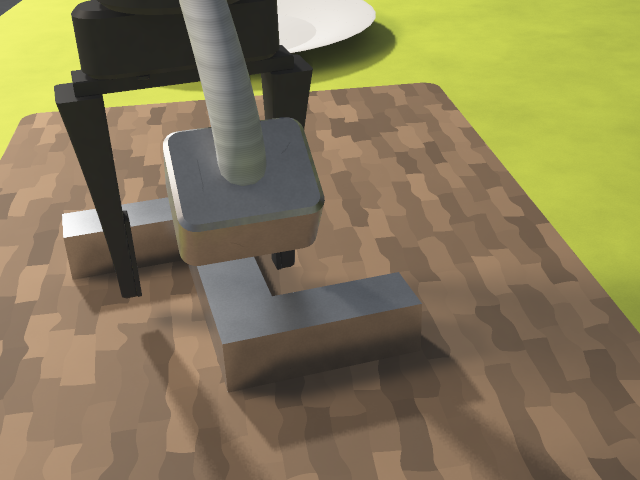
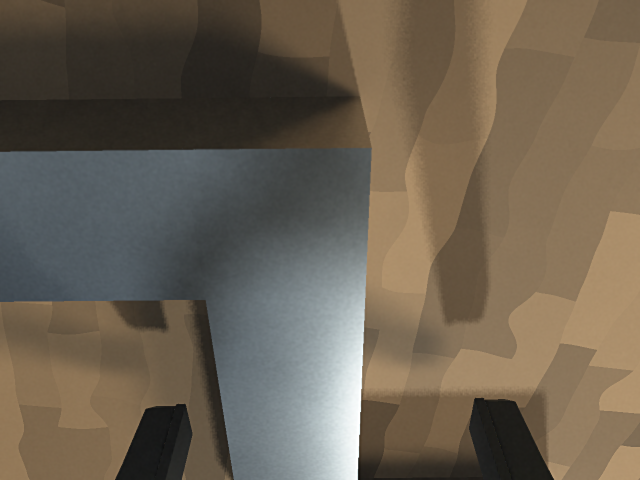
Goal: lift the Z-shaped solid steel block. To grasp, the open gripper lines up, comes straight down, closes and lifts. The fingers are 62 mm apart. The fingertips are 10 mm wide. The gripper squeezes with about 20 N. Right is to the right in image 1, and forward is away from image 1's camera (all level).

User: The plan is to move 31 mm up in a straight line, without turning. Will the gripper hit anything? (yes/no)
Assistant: no
